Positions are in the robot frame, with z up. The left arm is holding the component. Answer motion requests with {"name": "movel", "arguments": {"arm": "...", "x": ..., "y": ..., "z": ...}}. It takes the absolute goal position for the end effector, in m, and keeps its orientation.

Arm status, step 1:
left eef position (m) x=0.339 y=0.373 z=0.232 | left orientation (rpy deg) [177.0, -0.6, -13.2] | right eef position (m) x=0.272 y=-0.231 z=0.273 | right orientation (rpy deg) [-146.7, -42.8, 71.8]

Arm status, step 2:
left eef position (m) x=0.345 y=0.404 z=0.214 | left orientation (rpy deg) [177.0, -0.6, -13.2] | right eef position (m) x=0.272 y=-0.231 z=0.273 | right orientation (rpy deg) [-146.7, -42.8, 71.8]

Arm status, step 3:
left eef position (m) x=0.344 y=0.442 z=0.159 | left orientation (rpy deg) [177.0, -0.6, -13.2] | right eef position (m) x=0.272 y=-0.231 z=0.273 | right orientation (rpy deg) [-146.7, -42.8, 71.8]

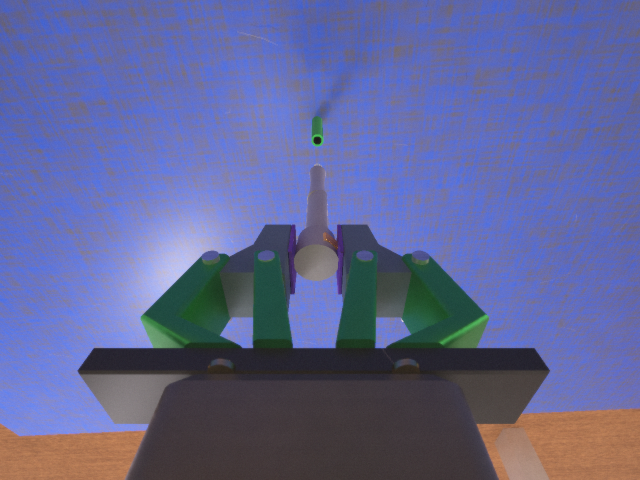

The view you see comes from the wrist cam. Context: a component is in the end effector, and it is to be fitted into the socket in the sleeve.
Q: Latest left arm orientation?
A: [177.0, -0.6, -13.2]

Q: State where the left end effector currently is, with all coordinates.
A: x=0.344 y=0.442 z=0.159

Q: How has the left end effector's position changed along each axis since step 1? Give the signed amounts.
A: x=0.005 y=0.069 z=-0.073
